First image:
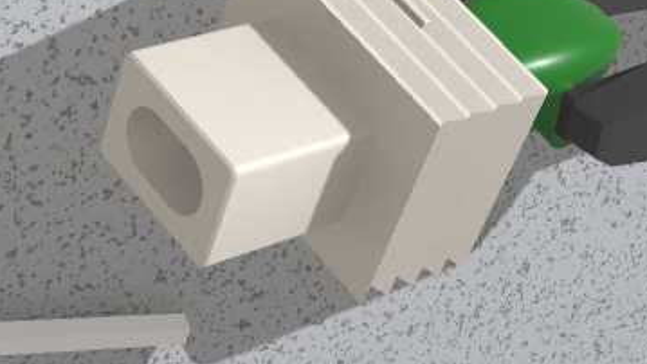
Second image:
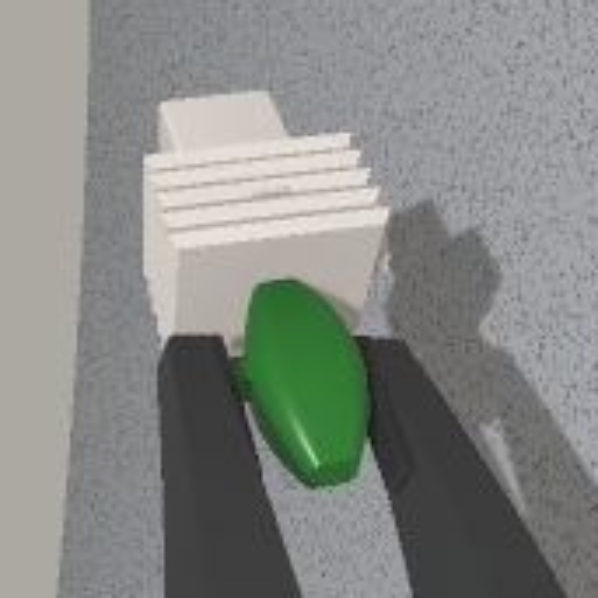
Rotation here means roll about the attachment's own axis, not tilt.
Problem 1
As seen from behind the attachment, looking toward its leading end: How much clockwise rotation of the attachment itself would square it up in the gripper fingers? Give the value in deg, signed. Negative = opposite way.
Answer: 13

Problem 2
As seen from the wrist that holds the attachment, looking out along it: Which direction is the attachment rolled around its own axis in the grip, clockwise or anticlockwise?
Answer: anticlockwise

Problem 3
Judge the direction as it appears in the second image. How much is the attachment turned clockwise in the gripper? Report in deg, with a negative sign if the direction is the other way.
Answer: -13

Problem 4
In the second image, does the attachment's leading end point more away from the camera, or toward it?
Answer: away
